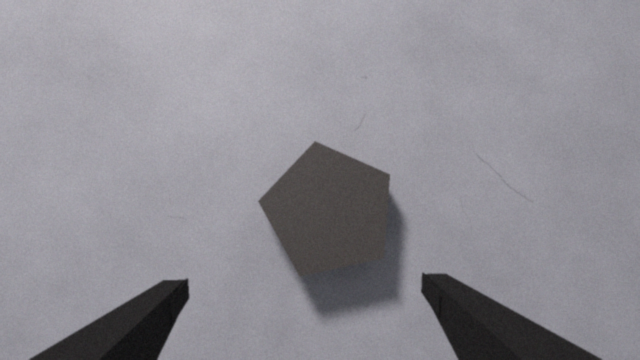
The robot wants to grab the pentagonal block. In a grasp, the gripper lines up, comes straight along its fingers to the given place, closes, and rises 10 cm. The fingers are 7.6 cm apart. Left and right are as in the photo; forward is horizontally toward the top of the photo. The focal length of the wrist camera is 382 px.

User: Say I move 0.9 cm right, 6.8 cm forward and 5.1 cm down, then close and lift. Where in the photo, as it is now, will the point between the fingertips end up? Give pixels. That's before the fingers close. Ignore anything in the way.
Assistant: [325, 133]

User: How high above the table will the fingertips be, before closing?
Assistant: 1.5 cm

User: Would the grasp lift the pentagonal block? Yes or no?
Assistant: No
